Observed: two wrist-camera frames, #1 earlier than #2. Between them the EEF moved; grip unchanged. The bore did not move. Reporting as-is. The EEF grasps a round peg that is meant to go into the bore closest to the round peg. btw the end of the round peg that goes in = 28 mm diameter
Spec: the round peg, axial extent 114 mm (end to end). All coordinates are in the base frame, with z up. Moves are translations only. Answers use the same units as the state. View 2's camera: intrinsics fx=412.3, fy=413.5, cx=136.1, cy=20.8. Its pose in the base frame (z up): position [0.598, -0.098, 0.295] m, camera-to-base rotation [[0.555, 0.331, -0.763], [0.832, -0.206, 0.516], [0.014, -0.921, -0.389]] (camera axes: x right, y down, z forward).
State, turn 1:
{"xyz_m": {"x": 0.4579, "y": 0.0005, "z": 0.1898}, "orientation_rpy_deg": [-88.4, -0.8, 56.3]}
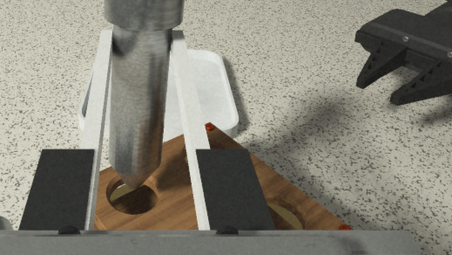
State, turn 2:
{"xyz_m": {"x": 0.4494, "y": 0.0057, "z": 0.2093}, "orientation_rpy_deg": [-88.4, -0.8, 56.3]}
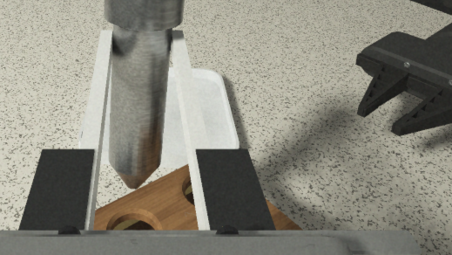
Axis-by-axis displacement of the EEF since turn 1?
{"x": -0.0085, "y": 0.0052, "z": 0.0195}
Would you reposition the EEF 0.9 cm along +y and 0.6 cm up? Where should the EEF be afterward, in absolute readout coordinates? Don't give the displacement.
{"x": 0.4494, "y": 0.0147, "z": 0.2153}
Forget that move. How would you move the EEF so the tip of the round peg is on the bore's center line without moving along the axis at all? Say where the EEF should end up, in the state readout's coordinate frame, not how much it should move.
{"x": 0.4505, "y": 0.0061, "z": 0.2093}
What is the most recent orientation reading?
[-88.4, -0.8, 56.3]
